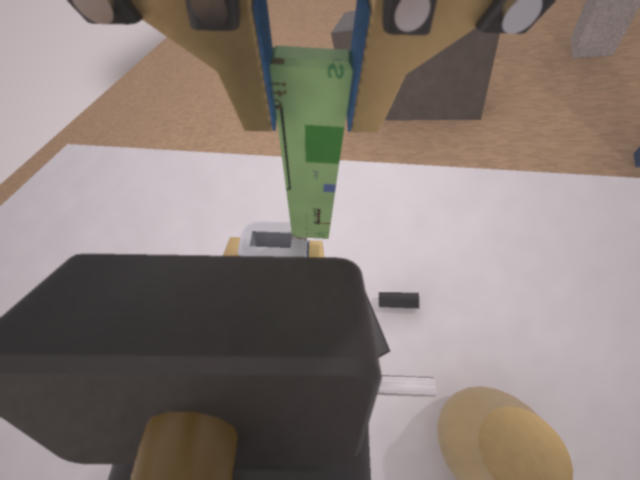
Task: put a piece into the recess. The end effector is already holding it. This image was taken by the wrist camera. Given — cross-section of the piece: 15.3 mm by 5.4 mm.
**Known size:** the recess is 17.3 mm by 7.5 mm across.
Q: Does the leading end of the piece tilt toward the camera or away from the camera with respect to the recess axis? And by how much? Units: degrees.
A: Away, 4 deg
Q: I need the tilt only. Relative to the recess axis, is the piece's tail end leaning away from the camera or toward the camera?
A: Toward
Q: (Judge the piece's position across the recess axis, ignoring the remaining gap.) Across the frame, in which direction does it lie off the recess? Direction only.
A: right
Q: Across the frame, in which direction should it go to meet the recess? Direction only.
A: left
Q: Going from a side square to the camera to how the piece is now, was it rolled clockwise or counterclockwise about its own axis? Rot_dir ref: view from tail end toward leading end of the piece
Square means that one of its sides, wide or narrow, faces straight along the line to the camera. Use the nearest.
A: Clockwise
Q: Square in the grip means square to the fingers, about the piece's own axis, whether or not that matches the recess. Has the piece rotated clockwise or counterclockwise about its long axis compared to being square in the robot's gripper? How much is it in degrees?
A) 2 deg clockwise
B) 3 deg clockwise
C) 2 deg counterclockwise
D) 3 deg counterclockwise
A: B
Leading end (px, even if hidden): (310,233)
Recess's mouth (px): (271,239)
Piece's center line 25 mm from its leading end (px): (311,200)
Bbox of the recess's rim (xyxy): [249, 231, 292, 248]
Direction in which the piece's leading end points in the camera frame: [-0.03, 0.43, 0.90]
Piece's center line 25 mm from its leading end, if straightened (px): (310,195)
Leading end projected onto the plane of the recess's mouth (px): (310,235)
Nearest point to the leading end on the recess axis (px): (270,237)
